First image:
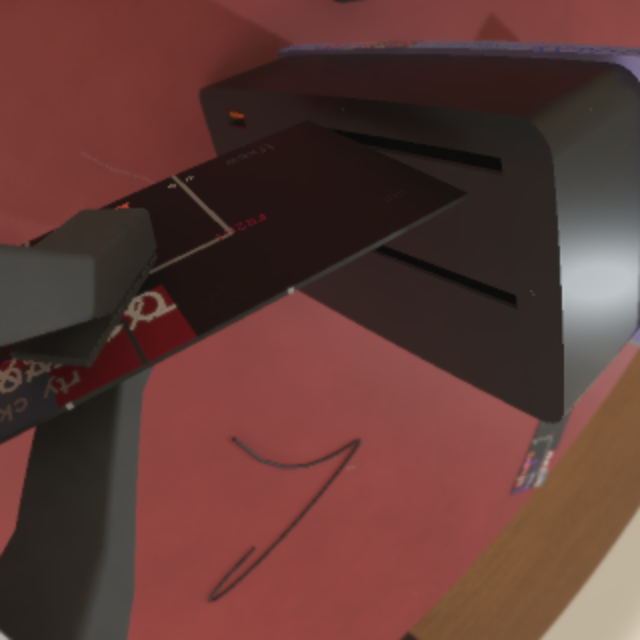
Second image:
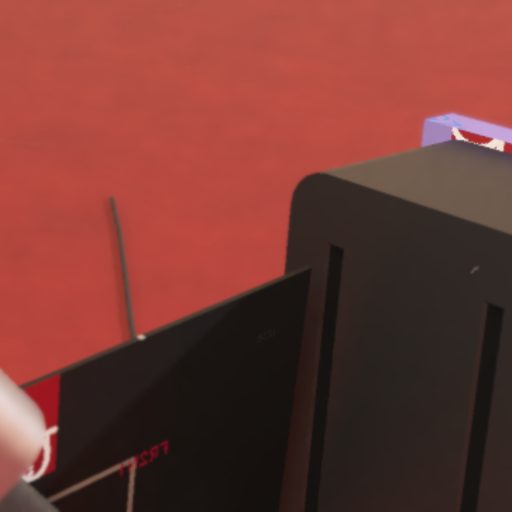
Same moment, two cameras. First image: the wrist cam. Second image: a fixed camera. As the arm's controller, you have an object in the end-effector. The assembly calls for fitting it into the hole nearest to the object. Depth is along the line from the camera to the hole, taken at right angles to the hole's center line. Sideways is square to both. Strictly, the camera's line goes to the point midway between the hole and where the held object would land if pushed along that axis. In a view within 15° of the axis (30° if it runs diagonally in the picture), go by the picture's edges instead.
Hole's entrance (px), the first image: [395, 146]
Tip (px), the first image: [375, 151]
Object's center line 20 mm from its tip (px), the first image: [291, 189]
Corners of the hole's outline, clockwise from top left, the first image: [318, 127], [498, 159], [500, 173], [321, 137]
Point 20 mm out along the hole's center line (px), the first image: [320, 184]
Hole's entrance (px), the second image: [318, 406]
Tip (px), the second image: [290, 410]
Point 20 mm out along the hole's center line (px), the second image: [235, 440]
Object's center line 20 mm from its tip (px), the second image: [203, 454]
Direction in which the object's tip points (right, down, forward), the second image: [0.76, -0.24, 0.60]
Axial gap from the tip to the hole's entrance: 5.8 mm
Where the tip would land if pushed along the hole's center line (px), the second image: [314, 401]
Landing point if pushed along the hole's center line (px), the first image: [396, 141]
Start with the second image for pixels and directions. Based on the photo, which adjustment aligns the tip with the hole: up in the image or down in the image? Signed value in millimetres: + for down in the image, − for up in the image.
1.2
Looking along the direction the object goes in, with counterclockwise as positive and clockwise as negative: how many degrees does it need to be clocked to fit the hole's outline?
7°
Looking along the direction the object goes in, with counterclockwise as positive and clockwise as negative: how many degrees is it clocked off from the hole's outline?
-7°
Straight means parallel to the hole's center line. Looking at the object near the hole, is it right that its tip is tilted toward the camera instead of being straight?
Yes
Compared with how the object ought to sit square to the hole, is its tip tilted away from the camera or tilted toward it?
Toward it
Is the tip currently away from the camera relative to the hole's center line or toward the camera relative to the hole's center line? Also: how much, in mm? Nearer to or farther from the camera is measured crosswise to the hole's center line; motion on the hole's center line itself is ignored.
Away, 0.5 mm
